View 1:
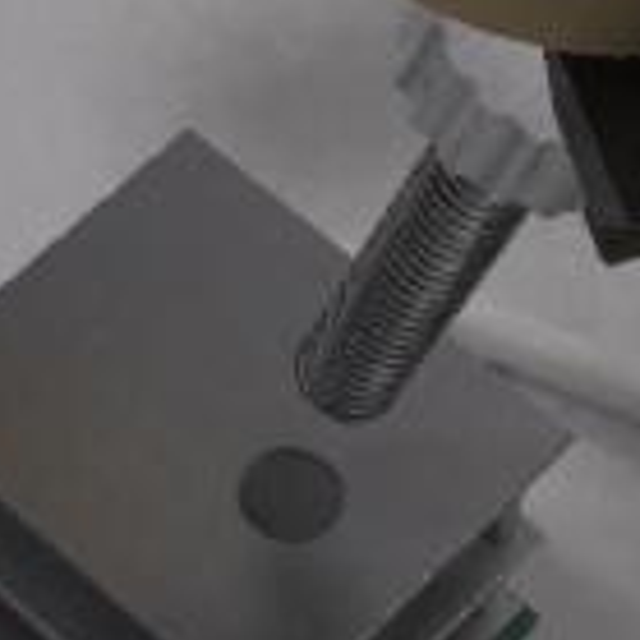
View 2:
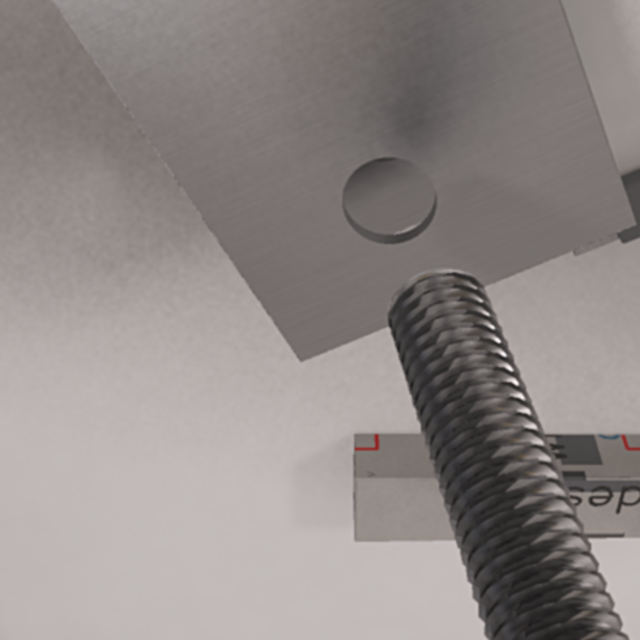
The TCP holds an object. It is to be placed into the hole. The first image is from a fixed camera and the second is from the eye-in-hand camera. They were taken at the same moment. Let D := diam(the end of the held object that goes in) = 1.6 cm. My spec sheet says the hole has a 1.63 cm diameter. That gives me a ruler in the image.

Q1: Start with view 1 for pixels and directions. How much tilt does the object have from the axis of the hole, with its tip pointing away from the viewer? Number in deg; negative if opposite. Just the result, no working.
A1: 2
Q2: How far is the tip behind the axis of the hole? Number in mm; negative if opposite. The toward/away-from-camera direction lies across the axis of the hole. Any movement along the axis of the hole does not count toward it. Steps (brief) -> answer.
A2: View 1: tip at (344, 378), hole at (290, 494)
View 2: tip at (436, 306), hole at (389, 202)
Let g be the gap along the axis, d the offset away from view 1's camera, and s the offset to the right in view 1
s ≈ 4.8 mm
In view 1 it looks 17.5 mm out along the axis: 0.48 g + 0.88 d - 0.01 s = 17.5
In view 2 it looks 15.6 mm out along the axis: 0.47 g - 0.72 d + 0.52 s = 15.6
Solving: g = 31.8 mm, d = 2.6 mm
Answer: 2.6
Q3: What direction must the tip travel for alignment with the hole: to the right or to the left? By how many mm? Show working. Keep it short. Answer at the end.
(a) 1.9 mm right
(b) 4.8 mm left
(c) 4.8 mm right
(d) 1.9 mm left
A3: Tip at (344, 378), hole at (290, 494)
Gap along the axis ≈ 31.8 mm
Pushed straight in, it lands at (325, 485)
Its miss has a component of 32.5 px to the right
Scale that way ≈ 6.74 px/mm
Offset = 32.5 / 6.74 = 4.8 mm
Answer: b
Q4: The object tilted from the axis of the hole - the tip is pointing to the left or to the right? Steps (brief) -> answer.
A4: Tip at (344, 378)
50 mm back along its center line: (456, 211)
If it were straight, that would be at (378, 183)
The difference has a component of 81.4 px to the right
At about 7.81 px/mm, that's 81.4 / 7.81 = 10.4 mm
Its rear end leans asin(10.4 / 50) = 12° that way, so its tip points to the left
Answer: Left
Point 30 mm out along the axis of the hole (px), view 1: (306, 394)
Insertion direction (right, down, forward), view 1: [0.02, 0.53, 0.85]
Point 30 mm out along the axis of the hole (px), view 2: (399, 298)
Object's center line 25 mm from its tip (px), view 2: (480, 427)
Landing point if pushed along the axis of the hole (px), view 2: (421, 203)
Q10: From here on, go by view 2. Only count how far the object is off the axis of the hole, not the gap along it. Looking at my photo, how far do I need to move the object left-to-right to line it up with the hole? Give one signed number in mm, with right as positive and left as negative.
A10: -5.4 mm
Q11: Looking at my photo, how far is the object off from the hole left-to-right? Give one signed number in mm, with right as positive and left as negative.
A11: +5.4 mm
